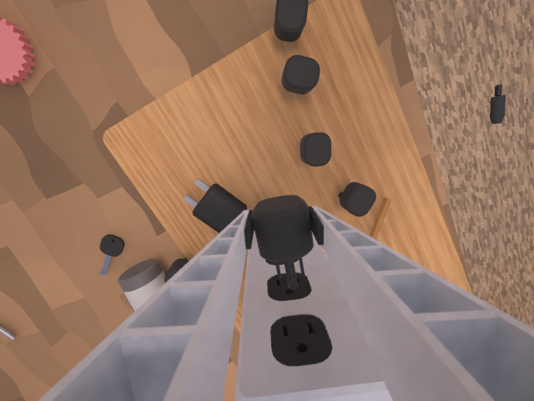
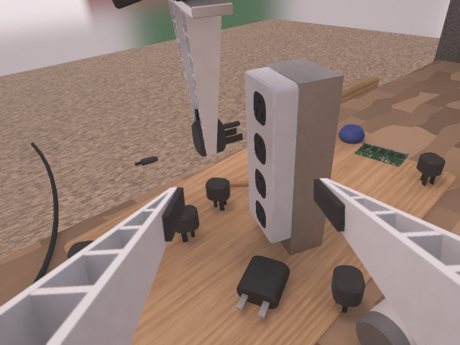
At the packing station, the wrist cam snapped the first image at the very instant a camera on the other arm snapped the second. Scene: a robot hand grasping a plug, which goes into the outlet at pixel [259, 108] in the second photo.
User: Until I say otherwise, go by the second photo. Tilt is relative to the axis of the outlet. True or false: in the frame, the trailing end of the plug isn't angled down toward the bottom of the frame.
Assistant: False

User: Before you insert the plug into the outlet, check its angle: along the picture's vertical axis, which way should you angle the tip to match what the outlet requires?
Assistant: Down

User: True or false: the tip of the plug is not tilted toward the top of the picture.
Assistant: False

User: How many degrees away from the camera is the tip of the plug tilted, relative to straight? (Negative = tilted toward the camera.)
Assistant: 4°

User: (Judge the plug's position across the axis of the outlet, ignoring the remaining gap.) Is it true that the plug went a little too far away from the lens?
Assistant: Yes

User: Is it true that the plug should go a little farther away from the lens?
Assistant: No

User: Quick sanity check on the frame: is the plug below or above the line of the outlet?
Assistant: Below

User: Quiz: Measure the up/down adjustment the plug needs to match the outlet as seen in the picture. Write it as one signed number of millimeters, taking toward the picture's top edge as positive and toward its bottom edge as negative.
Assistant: +14 mm

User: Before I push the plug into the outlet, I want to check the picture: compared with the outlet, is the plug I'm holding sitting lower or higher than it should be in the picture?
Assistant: lower
